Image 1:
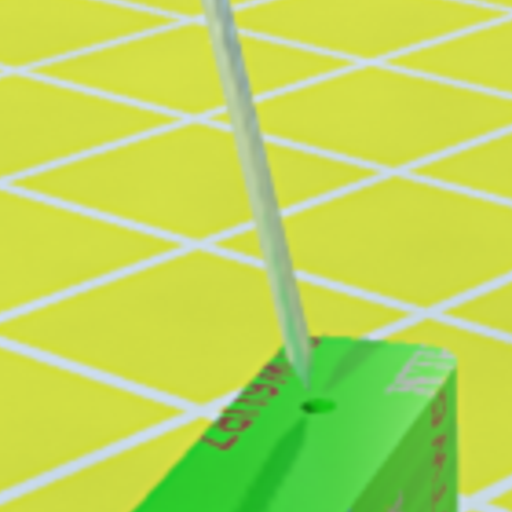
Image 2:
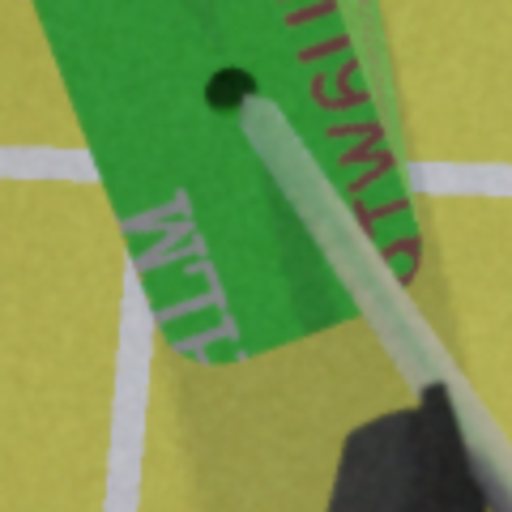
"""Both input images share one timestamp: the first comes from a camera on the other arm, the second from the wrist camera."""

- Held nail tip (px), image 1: x=308, y=390
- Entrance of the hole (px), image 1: x=318, y=406
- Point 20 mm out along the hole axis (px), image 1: x=310, y=145
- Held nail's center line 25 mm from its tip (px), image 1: x=229, y=59
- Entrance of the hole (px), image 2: x=231, y=92
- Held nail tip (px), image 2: x=245, y=97
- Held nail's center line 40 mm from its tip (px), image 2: x=490, y=462
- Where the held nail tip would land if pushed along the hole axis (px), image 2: x=245, y=87
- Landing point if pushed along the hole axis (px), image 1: x=309, y=405
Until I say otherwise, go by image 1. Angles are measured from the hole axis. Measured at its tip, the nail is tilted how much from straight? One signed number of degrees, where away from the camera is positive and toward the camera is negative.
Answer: -5°
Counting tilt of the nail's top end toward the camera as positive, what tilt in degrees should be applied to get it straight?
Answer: 5°
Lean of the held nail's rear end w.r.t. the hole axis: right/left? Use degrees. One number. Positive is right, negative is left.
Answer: -11
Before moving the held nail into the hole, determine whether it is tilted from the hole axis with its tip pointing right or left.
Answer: Right
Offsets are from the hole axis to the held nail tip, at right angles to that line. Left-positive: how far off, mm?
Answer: 0.7 mm
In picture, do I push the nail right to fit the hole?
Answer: Yes
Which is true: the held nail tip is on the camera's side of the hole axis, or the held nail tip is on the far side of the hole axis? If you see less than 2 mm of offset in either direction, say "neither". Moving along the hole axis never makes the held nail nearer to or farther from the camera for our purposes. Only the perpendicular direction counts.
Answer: neither
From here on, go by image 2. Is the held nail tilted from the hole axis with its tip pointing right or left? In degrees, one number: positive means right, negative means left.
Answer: -12
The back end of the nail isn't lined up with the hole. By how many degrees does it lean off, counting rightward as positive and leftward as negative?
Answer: +12°
